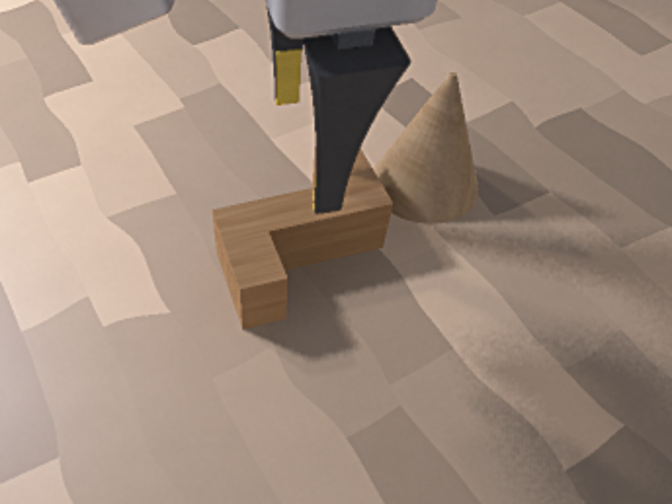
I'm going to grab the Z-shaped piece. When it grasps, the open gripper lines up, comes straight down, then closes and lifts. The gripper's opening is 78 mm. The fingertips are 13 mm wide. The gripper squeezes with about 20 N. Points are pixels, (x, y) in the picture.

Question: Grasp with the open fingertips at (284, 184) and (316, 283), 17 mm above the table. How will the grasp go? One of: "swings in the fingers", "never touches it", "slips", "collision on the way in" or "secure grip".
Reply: secure grip
